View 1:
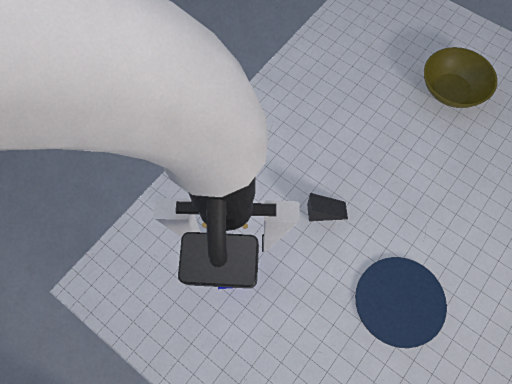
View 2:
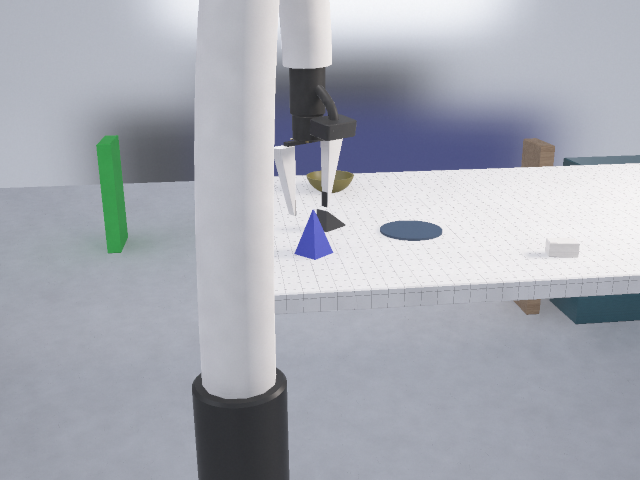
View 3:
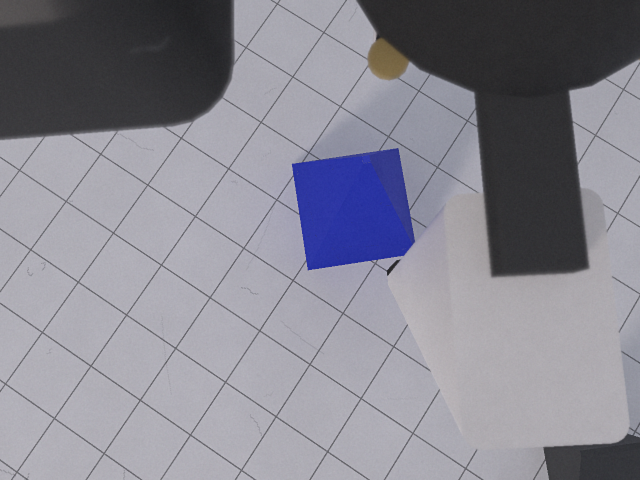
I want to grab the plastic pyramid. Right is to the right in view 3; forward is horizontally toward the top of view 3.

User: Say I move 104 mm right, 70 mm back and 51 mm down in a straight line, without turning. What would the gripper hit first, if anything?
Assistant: The plastic wedge
